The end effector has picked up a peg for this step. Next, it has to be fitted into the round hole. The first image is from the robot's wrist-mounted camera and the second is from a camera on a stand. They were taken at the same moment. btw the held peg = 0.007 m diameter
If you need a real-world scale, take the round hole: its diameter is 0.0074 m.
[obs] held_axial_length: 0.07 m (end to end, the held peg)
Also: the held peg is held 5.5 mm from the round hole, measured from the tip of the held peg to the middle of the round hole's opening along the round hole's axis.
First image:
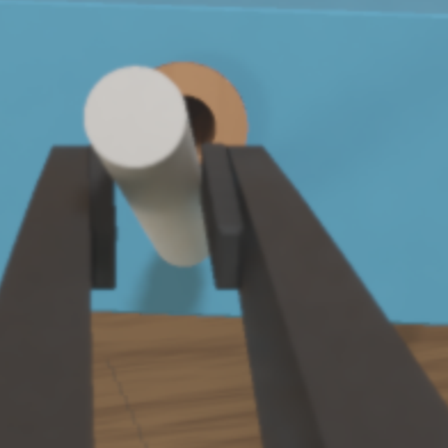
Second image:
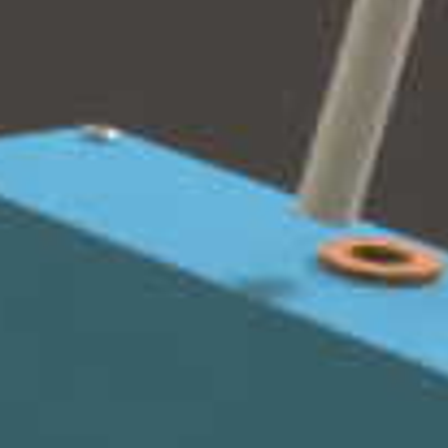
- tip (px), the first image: (184, 234)
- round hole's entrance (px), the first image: (183, 127)
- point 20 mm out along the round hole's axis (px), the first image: (186, 160)
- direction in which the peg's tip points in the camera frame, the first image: [0.11, 0.21, 0.97]
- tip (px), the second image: (322, 222)
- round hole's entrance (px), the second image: (380, 255)
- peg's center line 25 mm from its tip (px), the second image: (384, 12)
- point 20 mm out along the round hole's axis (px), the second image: (401, 89)
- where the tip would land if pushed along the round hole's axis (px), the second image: (317, 267)
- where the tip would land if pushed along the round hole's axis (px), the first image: (183, 223)

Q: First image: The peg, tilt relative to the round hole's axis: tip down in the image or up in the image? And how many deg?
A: down, 19°

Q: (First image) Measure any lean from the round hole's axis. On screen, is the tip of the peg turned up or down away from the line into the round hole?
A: down

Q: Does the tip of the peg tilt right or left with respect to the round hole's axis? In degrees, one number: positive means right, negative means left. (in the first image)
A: 4

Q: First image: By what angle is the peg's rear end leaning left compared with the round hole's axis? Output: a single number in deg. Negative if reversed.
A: 4

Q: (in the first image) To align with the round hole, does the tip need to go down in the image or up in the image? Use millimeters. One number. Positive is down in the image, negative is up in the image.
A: -10.9

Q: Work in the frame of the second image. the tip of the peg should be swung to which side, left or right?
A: right

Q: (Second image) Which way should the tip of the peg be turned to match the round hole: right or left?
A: Right
